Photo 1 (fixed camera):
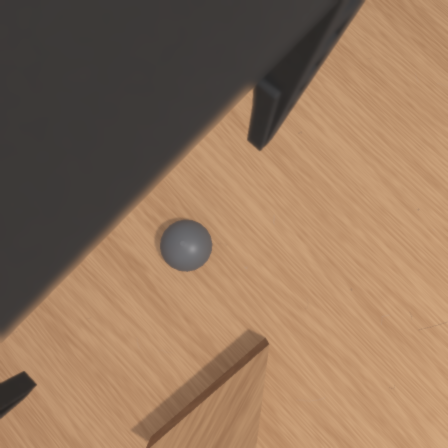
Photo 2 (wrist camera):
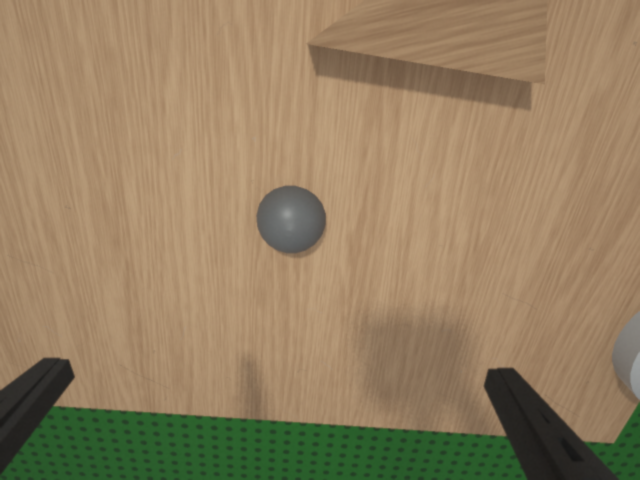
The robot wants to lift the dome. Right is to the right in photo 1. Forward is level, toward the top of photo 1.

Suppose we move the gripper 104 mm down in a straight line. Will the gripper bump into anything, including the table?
No.
